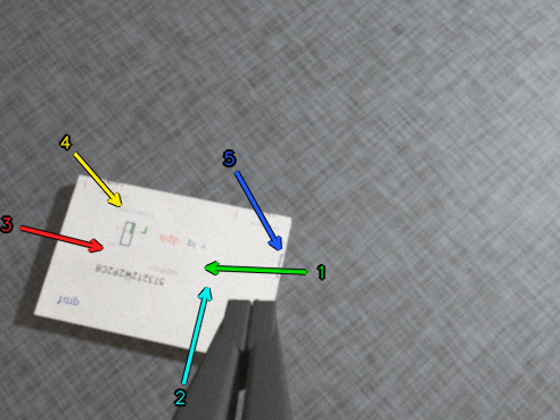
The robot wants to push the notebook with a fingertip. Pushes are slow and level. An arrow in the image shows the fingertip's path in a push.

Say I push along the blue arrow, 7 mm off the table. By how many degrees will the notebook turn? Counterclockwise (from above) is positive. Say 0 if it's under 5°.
-21
